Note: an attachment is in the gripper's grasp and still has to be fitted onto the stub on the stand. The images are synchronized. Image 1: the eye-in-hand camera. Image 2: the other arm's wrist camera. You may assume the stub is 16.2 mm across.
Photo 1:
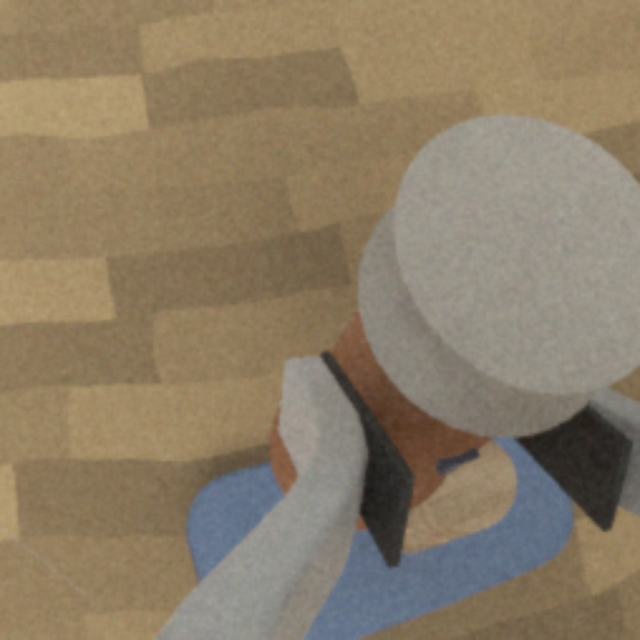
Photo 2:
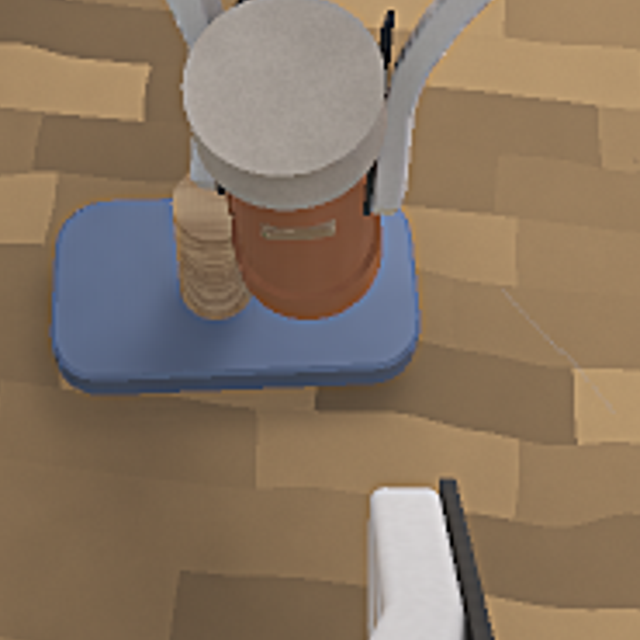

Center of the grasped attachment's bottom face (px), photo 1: [353, 447]
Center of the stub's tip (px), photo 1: [471, 483]
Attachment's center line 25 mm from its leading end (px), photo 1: [404, 395]
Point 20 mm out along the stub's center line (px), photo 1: [516, 458]
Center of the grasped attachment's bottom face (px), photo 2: [309, 249]
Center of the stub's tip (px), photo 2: [213, 202]
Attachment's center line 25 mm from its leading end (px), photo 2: [301, 195]
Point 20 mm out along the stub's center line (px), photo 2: [211, 152]
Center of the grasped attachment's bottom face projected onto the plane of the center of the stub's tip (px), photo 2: [308, 256]
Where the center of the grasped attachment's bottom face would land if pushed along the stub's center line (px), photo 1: [348, 451]
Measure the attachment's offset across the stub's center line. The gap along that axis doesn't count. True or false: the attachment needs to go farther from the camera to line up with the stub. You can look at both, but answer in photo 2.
True
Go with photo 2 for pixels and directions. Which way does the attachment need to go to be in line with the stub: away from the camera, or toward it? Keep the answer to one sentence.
It needs to go away from the camera.
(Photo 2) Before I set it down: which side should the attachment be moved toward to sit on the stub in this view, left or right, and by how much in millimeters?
Left, 18.6 millimeters
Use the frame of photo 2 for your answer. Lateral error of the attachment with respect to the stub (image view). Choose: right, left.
Right
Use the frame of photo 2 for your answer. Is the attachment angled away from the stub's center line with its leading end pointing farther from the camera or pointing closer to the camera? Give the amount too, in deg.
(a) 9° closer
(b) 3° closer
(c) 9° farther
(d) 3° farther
d
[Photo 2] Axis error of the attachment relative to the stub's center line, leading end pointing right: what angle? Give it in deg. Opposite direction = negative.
5
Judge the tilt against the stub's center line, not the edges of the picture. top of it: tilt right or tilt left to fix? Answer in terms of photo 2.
right
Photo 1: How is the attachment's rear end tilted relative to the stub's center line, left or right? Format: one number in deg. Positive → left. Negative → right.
-4
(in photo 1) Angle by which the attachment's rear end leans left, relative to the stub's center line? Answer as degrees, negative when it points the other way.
-4
